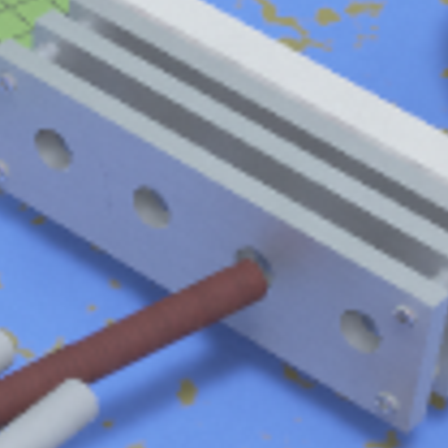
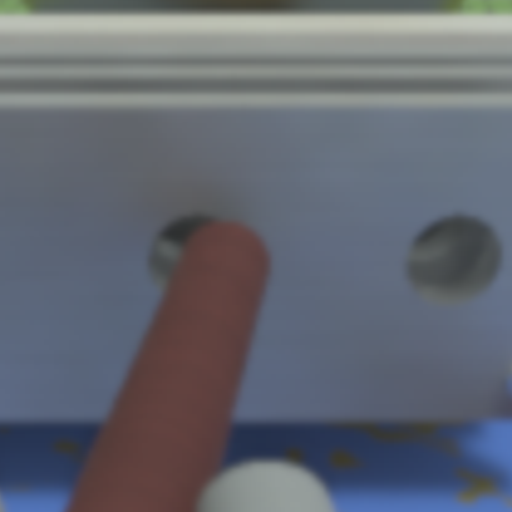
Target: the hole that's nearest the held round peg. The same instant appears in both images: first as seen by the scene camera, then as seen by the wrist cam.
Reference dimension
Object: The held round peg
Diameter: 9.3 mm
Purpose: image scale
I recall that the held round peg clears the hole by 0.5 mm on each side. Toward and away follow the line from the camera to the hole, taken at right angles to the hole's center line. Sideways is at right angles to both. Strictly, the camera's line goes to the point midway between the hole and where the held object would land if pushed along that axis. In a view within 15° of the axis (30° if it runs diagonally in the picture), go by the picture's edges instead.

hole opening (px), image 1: x=253, y=268
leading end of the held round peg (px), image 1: x=252, y=279
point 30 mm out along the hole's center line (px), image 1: x=163, y=338
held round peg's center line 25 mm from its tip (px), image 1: x=159, y=325
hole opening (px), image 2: x=196, y=261
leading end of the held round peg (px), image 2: x=225, y=264
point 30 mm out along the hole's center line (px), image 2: x=219, y=378
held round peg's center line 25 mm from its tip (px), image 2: x=192, y=359
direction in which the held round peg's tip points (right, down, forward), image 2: [0.20, -0.45, 0.87]
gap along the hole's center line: 4.2 mm
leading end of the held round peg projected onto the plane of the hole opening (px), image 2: x=222, y=250
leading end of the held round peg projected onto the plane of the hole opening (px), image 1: x=264, y=270
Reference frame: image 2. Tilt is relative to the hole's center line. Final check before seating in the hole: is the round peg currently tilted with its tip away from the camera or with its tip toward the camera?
It is tilted with its tip 3° away from the camera.
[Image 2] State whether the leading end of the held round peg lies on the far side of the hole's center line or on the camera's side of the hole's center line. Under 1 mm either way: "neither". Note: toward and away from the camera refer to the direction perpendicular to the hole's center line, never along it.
neither
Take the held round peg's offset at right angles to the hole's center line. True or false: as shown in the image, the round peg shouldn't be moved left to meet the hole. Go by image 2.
False
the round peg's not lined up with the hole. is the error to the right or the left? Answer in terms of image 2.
to the right
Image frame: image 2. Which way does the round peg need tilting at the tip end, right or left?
Left
